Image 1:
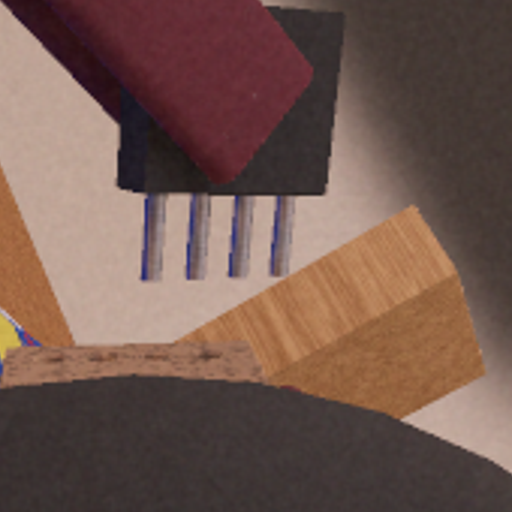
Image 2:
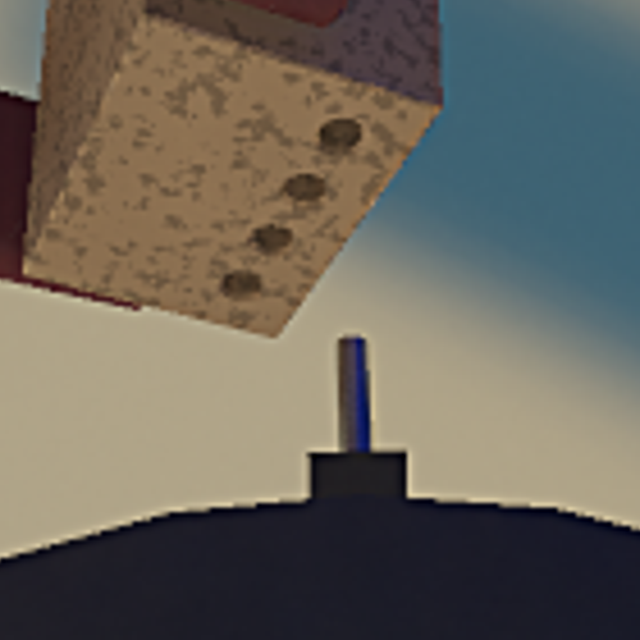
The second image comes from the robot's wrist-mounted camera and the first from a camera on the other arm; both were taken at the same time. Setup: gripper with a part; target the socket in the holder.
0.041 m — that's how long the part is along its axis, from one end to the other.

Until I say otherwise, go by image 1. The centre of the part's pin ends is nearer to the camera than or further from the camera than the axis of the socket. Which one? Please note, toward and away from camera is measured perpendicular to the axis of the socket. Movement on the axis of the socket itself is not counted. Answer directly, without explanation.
further
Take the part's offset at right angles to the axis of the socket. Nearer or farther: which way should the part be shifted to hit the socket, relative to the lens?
Nearer
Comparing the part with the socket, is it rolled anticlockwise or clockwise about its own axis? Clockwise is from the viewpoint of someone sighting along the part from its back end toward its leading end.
anticlockwise
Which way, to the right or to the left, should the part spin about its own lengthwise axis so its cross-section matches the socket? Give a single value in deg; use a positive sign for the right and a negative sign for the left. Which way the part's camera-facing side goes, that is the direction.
-25
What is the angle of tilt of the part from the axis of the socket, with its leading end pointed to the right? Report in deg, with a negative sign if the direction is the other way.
-4
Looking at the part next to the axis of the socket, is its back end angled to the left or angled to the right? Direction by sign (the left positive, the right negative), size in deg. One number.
-4
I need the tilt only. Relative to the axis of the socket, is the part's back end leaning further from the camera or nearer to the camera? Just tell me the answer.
further
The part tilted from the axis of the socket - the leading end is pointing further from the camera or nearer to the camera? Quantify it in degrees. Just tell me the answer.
nearer, 4°
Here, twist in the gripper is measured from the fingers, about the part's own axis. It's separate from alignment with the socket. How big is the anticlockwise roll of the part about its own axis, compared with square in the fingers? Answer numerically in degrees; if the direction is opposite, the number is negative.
0
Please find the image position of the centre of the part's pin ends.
(216, 278)
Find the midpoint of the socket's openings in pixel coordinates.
(127, 356)
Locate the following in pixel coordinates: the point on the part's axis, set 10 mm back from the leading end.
(221, 214)
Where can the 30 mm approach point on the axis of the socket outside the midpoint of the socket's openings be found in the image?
(124, 152)
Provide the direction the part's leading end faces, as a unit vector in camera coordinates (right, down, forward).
[-0.05, 0.95, 0.32]
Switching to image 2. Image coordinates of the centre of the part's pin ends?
(352, 401)
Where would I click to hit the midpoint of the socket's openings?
(289, 217)
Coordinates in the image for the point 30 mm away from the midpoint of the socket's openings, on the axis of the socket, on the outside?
(285, 491)
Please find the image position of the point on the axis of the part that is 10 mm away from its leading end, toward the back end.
(355, 489)
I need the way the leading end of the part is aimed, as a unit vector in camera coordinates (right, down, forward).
[-0.03, -0.94, 0.33]
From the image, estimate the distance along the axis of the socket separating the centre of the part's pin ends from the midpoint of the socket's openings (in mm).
8 mm
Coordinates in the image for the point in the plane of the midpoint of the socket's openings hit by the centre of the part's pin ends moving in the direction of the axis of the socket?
(351, 333)
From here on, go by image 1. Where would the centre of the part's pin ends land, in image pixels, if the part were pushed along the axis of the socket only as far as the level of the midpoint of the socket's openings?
(215, 328)
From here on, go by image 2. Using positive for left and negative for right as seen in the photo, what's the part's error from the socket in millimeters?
-6 mm
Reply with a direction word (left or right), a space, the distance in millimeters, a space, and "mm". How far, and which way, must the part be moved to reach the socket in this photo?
left 6 mm
